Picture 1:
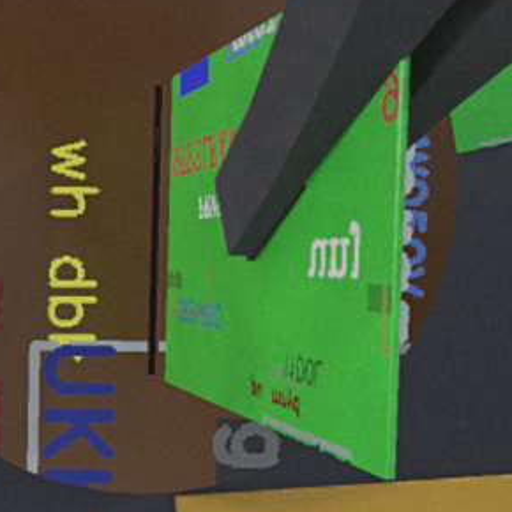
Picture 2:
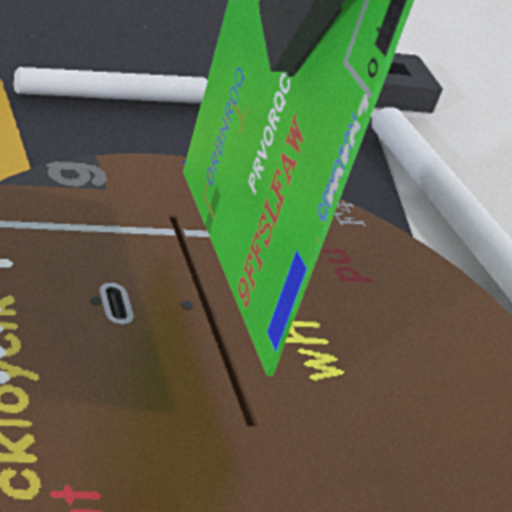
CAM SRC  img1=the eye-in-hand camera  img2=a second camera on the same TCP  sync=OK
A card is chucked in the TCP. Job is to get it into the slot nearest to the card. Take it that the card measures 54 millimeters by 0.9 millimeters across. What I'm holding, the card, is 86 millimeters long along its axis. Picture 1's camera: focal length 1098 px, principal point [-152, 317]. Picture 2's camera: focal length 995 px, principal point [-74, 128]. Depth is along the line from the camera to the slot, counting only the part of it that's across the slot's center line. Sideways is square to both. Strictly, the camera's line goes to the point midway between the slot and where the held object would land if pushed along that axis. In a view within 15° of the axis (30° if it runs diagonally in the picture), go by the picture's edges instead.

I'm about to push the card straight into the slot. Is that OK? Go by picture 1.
Yes. It's lined up and straight, so guide it straight in.
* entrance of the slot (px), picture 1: [155, 231]
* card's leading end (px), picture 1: [171, 230]
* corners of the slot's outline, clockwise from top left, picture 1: [155, 91], [163, 91], [155, 370], [148, 370]
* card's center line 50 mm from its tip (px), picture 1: [271, 223]
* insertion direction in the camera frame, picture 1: [0.03, -0.07, 1.00]
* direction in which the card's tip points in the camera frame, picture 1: [0.03, -0.06, 1.00]
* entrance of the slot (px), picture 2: [207, 306]
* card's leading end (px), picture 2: [221, 261]
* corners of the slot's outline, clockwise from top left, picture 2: [171, 218], [177, 218], [254, 419], [246, 419]
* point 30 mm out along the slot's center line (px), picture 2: [249, 172]
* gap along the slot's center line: 10.8 mm
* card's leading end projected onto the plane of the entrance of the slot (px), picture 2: [207, 307]
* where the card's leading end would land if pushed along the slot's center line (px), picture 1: [155, 231]
